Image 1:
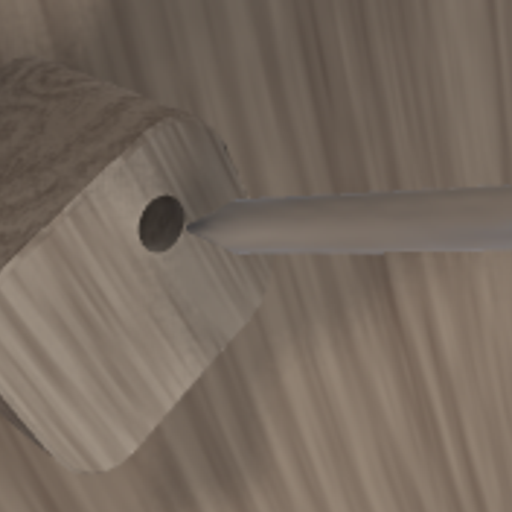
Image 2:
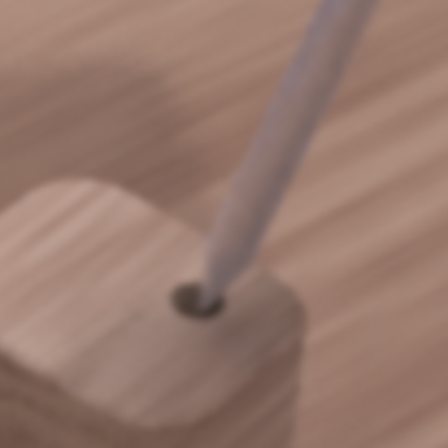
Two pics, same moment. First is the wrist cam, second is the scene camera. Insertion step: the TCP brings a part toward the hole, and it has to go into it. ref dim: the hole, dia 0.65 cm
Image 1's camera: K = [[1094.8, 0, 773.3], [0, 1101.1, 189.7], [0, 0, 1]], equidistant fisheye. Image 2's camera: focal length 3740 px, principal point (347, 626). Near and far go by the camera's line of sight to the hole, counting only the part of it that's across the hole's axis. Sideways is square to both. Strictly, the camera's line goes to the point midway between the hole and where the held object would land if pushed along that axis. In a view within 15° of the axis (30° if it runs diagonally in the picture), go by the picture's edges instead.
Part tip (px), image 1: (188, 228)
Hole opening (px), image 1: (161, 224)
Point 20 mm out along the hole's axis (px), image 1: (279, 281)
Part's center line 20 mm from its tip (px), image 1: (314, 224)
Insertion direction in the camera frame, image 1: [-0.90, -0.26, 0.34]
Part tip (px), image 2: (202, 308)
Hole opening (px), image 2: (197, 300)
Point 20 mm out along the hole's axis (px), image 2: (209, 158)
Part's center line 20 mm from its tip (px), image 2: (268, 170)
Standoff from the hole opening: 1 mm
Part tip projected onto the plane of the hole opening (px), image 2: (201, 317)
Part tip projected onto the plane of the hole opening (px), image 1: (181, 224)
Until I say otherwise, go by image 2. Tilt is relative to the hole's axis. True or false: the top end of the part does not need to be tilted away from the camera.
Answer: True
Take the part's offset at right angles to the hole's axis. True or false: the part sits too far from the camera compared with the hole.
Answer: False
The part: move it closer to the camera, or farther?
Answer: Farther
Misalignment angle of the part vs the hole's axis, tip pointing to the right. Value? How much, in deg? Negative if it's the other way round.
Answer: -16.9
